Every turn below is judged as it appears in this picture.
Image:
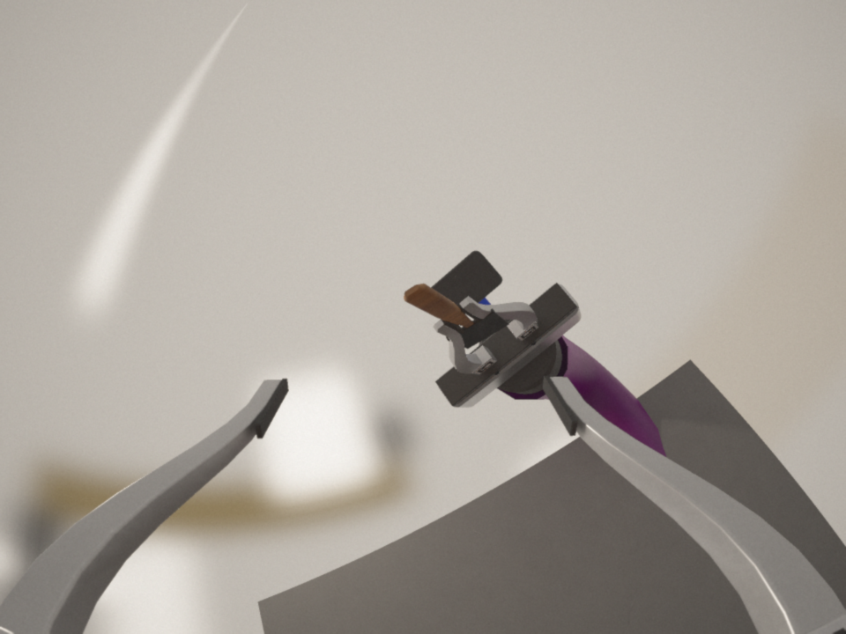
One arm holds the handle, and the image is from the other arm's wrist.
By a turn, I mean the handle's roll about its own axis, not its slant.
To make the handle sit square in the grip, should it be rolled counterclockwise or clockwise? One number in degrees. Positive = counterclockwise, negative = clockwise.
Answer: +8

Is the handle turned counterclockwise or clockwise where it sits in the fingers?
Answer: Clockwise
